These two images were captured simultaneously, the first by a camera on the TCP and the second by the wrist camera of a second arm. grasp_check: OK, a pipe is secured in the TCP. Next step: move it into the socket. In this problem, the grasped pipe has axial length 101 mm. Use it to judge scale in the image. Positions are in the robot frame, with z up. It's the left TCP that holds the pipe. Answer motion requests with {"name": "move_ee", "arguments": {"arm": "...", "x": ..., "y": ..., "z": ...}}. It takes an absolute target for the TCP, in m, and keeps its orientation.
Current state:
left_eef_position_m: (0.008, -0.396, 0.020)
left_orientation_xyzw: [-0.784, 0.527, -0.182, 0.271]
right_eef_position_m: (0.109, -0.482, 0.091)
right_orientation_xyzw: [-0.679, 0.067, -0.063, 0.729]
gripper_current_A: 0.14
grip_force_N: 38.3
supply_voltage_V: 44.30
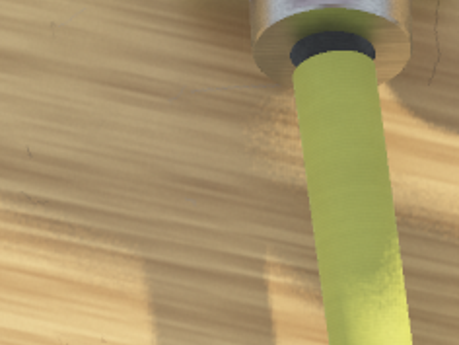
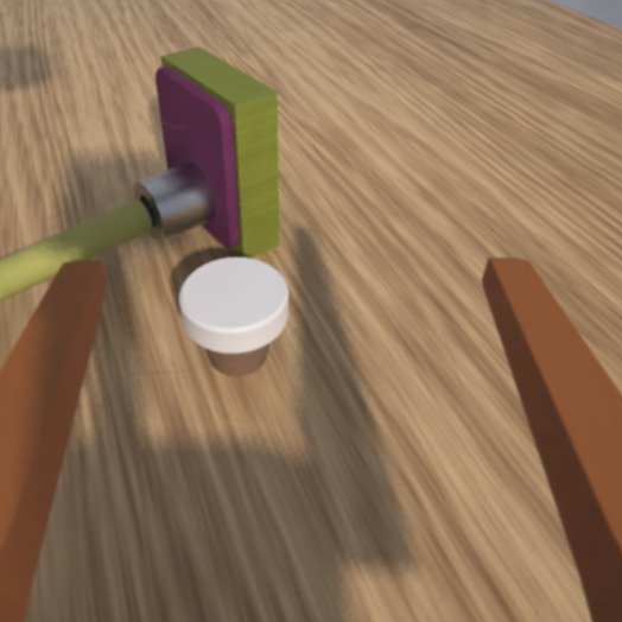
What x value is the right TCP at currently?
0.109 m
